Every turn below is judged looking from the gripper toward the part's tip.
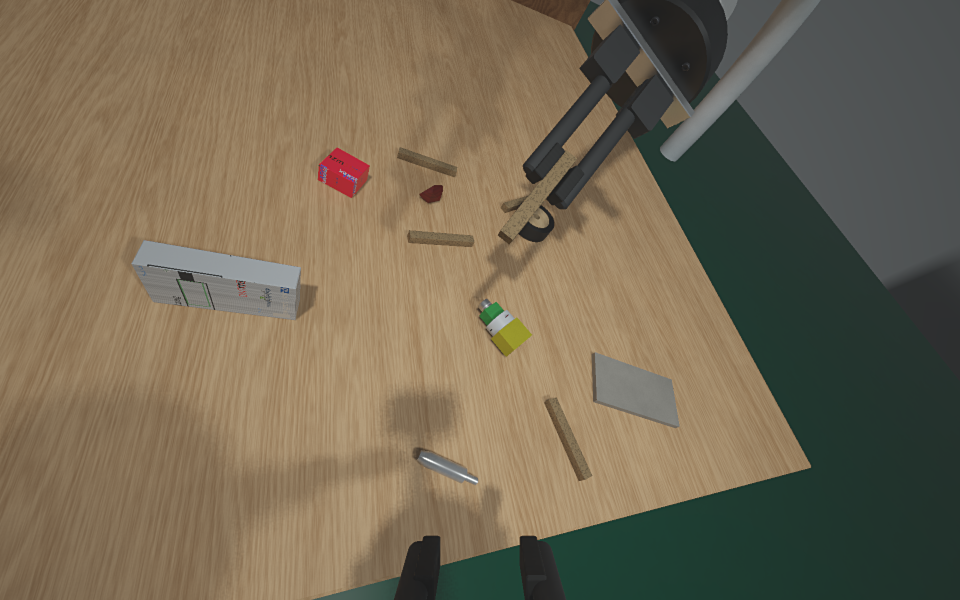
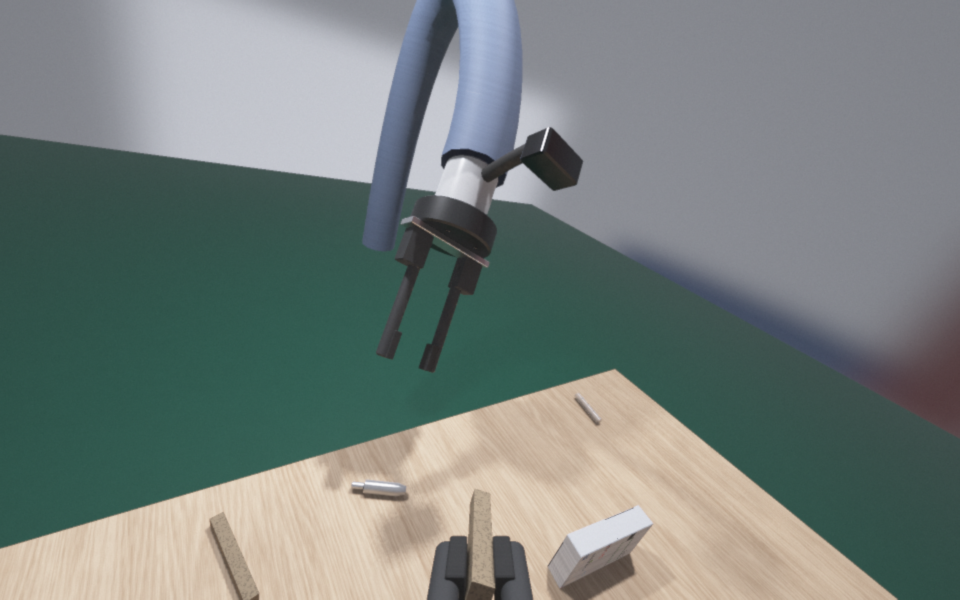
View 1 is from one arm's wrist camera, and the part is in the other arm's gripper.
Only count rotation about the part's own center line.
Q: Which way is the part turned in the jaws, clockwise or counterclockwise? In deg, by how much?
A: 18° clockwise
